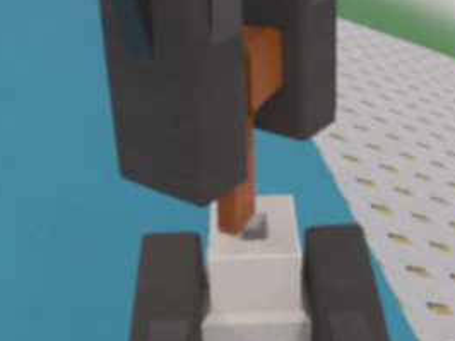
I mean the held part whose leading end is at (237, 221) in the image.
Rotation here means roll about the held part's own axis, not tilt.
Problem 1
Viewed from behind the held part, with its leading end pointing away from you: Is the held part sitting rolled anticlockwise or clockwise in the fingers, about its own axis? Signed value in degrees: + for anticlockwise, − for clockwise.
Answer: +14
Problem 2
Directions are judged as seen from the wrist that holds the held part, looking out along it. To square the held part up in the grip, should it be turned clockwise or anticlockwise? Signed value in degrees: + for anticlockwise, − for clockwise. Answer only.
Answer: -14
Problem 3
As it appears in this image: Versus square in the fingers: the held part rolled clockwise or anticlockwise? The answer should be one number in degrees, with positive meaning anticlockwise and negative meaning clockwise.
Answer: +14
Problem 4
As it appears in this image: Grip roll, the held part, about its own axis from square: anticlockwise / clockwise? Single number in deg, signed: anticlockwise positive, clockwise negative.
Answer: +14
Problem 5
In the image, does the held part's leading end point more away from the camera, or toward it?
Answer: away
